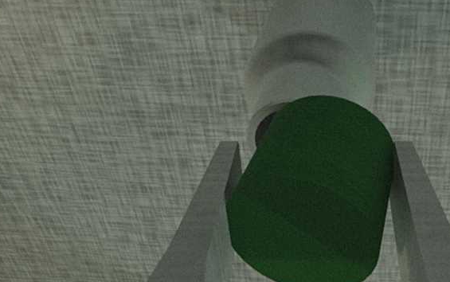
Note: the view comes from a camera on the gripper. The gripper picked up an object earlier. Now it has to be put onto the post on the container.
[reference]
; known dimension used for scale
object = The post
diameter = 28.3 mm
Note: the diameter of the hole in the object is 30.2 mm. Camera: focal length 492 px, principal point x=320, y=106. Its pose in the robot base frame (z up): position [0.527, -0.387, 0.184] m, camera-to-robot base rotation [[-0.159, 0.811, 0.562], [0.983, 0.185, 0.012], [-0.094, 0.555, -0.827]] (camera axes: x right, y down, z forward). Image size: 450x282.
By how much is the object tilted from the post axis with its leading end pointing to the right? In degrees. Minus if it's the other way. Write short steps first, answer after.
Leading end at x=330, y=149
30 mm back along its center line: x=300, y=236
If it were straight, that would be at x=319, y=238
The difference has a component of 19.0 px to the left
At about 4.67 px/mm, that's 19.0 / 4.67 = 4.1 mm
Its tail end leans asin(4.1 / 30) = 8° that way, so its leading end points to the right
=> 8
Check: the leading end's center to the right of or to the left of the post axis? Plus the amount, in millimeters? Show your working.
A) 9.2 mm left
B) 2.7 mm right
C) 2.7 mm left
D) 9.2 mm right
Leading end at x=330, y=149, post at x=296, y=143
Gap along the axis ≈ 4.0 mm
Pushed straight on, it lands at x=331, y=140
Its miss has a component of 33.8 px to the right
Scale that way ≈ 3.67 px/mm
Offset = 33.8 / 3.67 = 9.2 mm
=> D
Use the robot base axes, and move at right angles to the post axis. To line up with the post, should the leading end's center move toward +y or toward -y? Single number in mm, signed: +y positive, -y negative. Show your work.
Move to the right ≈ -9.2 mm, along [-0.02, 1.00, 0.00]
Move further from the camera ≈ 3.0 mm, along [1.00, 0.02, 0.00]
y: -9.2 × 1.0 + 3.0 × 0.02 = -9.1 mm
=> -9.1
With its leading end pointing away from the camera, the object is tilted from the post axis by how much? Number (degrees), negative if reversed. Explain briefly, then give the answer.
Leading end at x=330, y=149
30 mm back along its center line: x=300, y=236
If it were straight, that would be at x=319, y=238
The difference has a component of 2.2 px further from the camera
At about 3.17 px/mm, that's 2.2 / 3.17 = 0.7 mm
Its tail end leans asin(0.7 / 30) = 1° that way, so its leading end points nearer to the camera
=> -1
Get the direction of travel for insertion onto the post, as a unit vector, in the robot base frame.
[0.00, 0.00, -1.00]
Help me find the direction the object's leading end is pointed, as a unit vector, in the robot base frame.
[-0.03, 0.13, -0.99]
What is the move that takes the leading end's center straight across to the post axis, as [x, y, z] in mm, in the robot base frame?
[3.2, -9.2, 0.0]
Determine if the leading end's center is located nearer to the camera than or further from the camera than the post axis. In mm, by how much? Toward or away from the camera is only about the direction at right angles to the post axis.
3.0 mm nearer
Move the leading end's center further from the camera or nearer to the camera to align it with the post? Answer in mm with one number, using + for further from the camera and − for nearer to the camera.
3.0
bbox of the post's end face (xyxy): [248, 101, 346, 180]
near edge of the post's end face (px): x=302, y=102
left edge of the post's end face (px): x=247, y=134
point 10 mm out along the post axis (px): x=291, y=167
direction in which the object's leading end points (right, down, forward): [0.23, -0.55, 0.81]
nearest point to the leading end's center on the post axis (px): x=294, y=152
